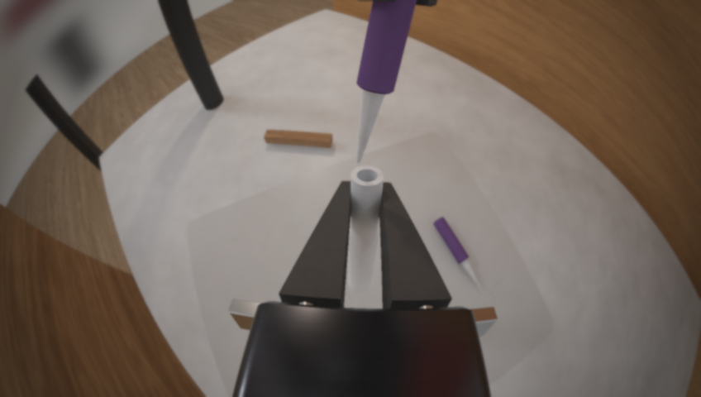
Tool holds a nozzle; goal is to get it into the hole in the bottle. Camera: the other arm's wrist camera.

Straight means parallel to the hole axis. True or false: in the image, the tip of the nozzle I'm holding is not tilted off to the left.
False
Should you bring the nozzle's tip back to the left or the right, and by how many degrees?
The right, 9.6°
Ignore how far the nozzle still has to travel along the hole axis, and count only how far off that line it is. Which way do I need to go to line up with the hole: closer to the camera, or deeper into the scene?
Closer to the camera.
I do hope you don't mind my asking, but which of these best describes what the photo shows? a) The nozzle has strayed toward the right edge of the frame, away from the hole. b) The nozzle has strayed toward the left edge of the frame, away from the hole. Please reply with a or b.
b
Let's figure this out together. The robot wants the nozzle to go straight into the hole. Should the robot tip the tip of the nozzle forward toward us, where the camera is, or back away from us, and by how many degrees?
Back away from us, 2.8 degrees.
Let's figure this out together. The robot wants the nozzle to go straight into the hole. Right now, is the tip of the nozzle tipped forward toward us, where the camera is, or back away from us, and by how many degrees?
Forward toward us, 2.8 degrees.
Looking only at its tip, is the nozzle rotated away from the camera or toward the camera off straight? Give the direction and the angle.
Toward the camera, 2.8°
